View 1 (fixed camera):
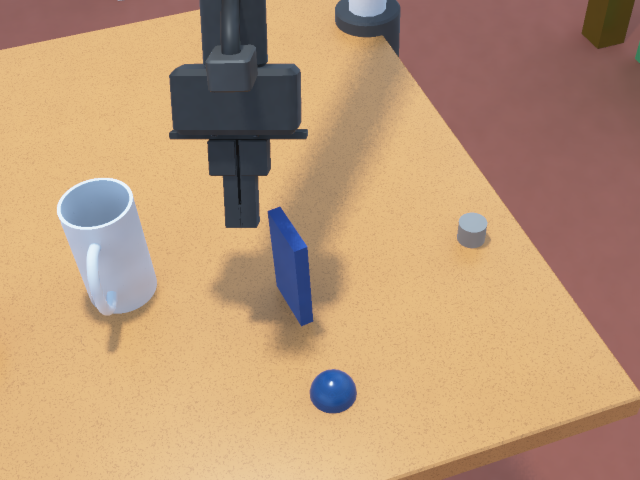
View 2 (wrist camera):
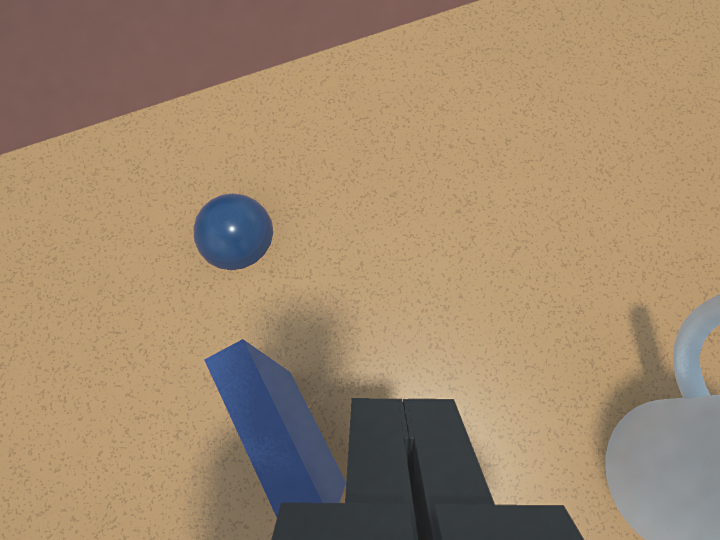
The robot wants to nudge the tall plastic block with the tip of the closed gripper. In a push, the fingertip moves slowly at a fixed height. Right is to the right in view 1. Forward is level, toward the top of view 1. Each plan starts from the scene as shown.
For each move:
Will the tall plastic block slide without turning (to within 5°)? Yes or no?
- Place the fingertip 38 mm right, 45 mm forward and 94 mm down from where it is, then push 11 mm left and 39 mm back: No
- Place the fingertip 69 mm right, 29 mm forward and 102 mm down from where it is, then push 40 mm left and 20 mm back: No
